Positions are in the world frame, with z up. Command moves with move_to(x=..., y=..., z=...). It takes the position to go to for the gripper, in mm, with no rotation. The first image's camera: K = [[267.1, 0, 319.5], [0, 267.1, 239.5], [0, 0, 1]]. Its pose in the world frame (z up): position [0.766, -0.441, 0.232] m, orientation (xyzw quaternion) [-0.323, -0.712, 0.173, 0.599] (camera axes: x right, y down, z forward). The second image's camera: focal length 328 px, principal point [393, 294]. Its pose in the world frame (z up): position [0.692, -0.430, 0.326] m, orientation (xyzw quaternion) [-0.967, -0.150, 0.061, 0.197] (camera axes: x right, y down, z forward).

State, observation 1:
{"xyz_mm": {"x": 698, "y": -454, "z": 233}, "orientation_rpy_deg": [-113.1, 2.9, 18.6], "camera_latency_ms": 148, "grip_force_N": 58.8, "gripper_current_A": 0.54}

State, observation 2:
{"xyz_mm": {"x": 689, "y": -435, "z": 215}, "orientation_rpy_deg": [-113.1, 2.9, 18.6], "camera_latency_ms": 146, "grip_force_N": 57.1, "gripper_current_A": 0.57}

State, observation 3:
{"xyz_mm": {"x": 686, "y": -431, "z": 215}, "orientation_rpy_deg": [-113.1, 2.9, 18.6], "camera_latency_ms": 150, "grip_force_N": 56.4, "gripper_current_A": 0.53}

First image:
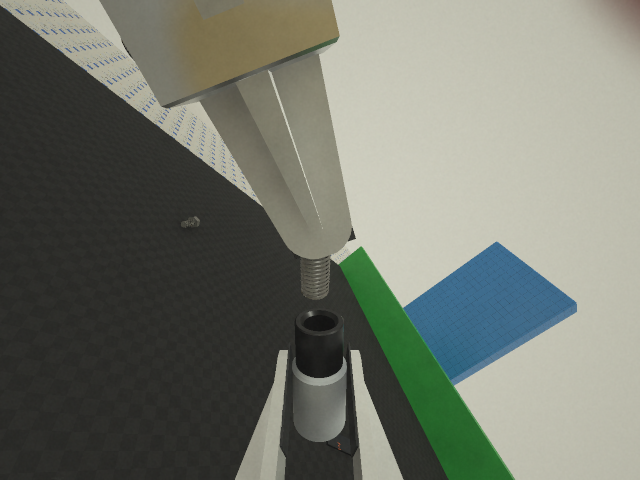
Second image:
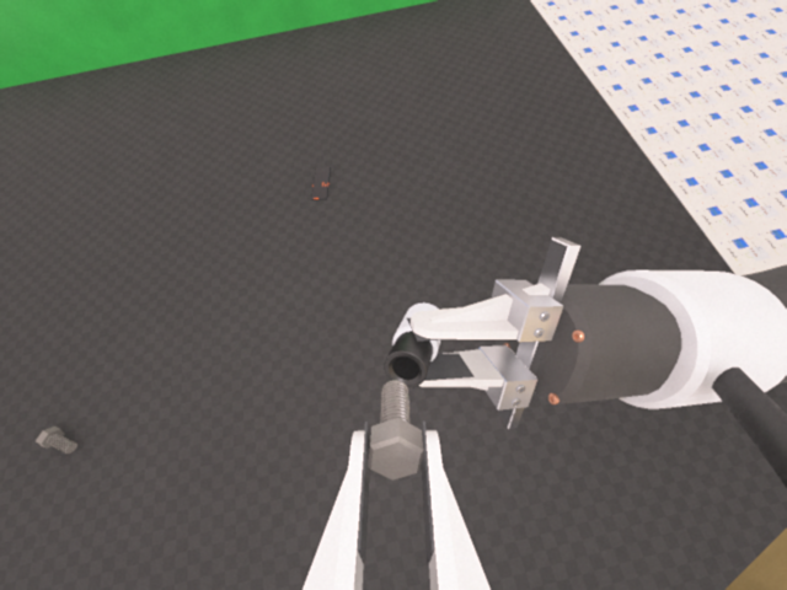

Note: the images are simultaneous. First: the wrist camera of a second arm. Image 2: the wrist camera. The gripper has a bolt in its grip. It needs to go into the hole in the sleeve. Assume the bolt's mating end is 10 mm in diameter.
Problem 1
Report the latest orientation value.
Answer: [-113.1, 2.9, 18.6]

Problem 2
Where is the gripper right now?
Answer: {"x": 686, "y": -431, "z": 215}
